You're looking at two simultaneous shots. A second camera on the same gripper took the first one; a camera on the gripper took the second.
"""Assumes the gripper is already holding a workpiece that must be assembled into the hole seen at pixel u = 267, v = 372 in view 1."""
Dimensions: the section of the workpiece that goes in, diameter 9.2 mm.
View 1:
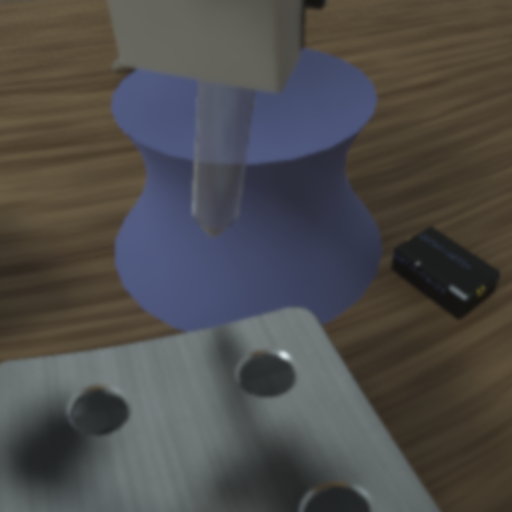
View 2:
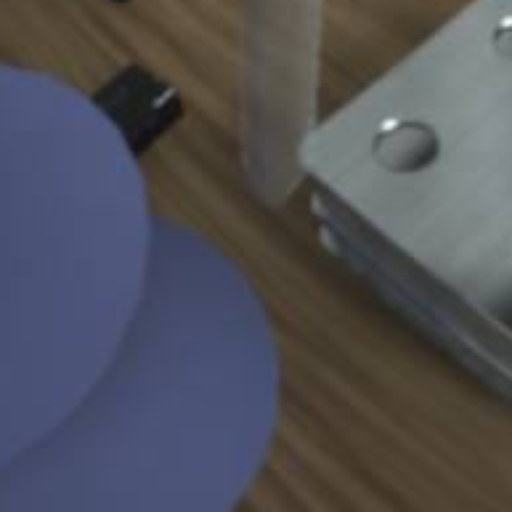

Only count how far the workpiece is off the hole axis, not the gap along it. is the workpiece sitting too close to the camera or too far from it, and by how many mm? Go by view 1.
too far from the camera, 25.6 mm
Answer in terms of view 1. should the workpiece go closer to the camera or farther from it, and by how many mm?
closer to the camera, 25.6 mm
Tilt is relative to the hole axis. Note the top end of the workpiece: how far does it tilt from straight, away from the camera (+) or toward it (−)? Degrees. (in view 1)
-15.0°
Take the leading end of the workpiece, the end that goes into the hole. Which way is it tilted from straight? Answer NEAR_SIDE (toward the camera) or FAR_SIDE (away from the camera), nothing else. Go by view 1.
FAR_SIDE
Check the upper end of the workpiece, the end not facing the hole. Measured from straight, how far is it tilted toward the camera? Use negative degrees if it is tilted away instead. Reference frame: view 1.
15.0°
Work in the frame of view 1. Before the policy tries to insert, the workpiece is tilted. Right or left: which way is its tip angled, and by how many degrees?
Left, 6.0 degrees
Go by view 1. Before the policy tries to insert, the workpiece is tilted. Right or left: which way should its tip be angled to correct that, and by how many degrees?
Right, 6.0 degrees
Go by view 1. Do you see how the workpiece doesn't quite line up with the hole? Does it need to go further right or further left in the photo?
It needs to go further right.
